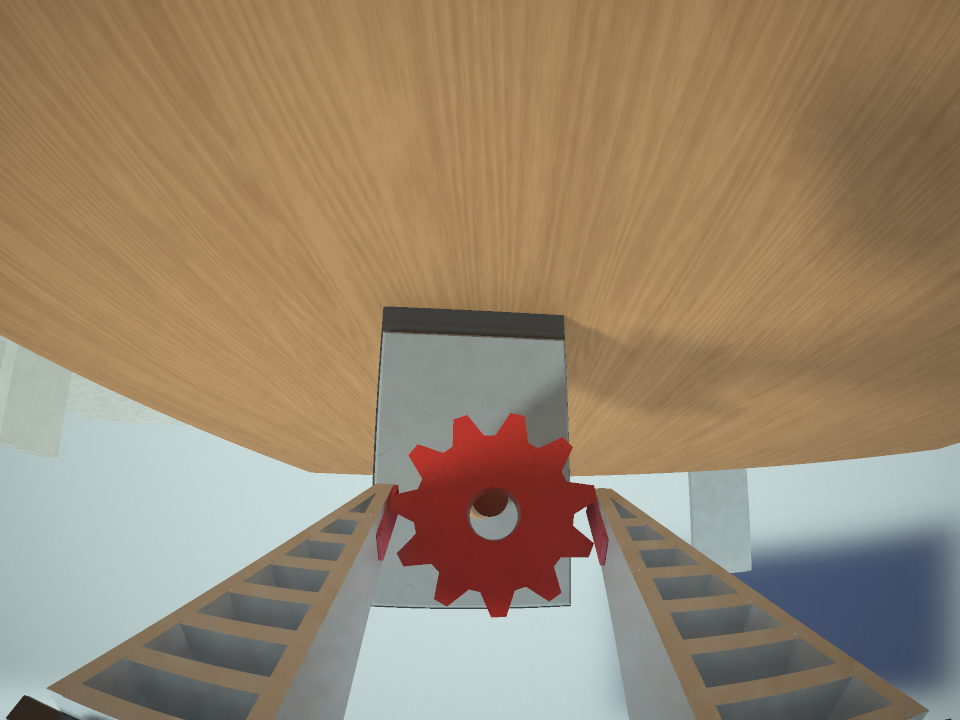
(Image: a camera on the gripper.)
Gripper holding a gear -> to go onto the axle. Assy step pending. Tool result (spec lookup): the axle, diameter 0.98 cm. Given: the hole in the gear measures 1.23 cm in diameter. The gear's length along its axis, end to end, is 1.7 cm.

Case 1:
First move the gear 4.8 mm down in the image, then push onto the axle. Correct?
Not yet. That move goes the wrong way. Tilt the gear's rear end 7° right, pivoting on its leading end. Move the gear 4.8 mm up in the image. Then push it straight on.
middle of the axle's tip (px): (489, 498)
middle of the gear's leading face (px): (493, 516)
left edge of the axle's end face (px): (471, 498)
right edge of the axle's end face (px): (507, 498)
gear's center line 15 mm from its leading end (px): (493, 514)
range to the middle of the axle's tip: 14.5 cm
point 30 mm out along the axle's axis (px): (507, 489)
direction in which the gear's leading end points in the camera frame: [0.02, 0.31, 0.95]
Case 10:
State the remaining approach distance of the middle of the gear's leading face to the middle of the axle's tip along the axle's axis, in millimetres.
Can't tell exactly when looking along the axis: roughly 3 to 19 mm. A look from the side would help.
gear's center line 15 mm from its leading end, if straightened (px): (502, 513)
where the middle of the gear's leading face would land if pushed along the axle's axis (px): (490, 516)
